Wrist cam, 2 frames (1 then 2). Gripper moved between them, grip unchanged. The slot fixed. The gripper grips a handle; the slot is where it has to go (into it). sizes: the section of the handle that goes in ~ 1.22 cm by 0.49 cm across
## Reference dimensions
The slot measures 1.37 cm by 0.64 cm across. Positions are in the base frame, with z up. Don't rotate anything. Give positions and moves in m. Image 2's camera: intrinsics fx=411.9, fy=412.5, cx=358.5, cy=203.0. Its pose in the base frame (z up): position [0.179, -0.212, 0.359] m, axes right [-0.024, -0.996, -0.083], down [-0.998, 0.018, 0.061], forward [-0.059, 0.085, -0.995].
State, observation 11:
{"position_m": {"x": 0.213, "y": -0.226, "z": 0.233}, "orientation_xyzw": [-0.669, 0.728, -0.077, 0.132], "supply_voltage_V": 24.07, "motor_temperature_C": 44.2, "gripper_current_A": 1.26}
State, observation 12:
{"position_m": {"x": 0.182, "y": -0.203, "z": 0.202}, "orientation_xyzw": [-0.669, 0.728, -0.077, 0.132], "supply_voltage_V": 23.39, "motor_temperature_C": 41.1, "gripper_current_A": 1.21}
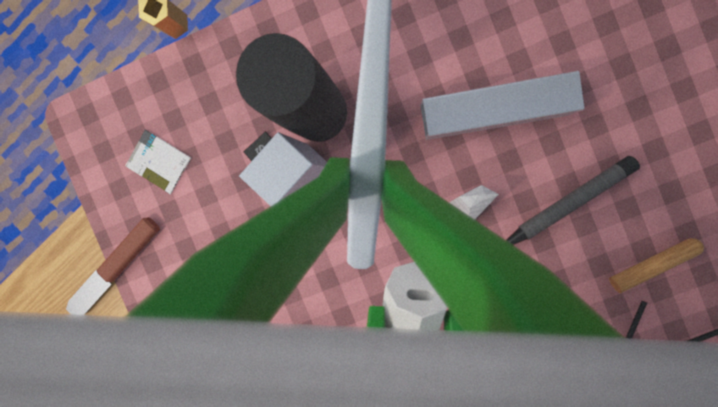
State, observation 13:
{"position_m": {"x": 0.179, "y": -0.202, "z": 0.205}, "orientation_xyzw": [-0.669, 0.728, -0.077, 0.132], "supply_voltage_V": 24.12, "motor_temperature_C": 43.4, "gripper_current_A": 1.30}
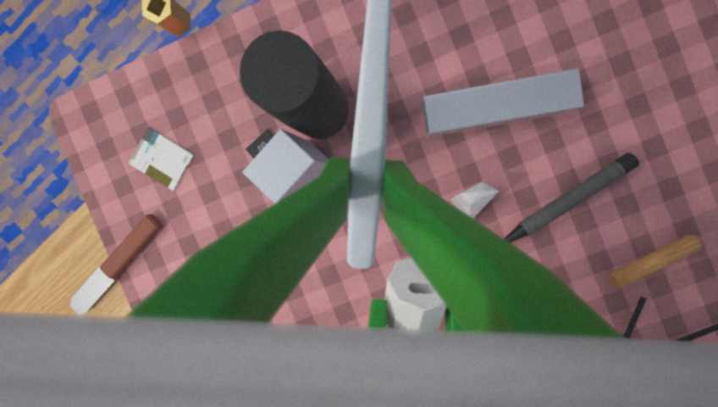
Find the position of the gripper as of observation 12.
{"x": 0.182, "y": -0.203, "z": 0.202}
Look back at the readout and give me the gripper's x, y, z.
{"x": 0.179, "y": -0.202, "z": 0.205}
